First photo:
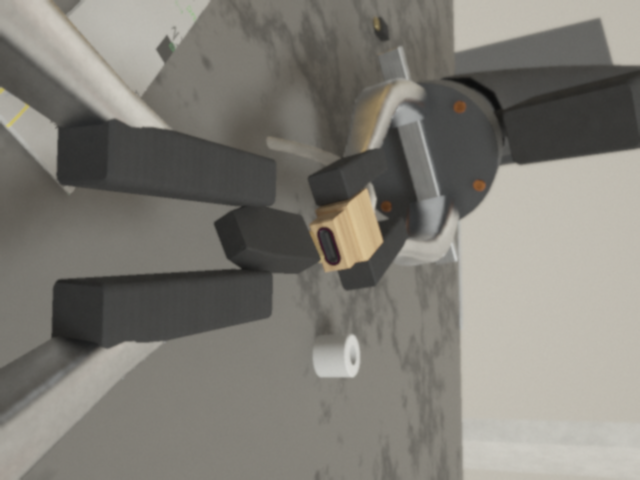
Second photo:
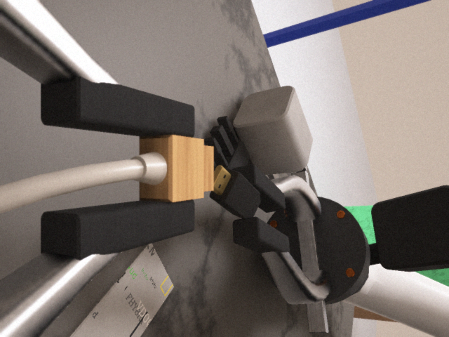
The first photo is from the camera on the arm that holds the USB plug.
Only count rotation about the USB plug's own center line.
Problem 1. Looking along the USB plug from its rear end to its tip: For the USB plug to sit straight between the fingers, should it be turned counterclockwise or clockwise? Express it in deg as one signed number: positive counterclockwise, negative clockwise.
-30

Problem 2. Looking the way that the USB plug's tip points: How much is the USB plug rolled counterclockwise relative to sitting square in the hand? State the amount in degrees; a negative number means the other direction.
+30

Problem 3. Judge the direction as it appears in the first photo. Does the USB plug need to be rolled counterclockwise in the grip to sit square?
No
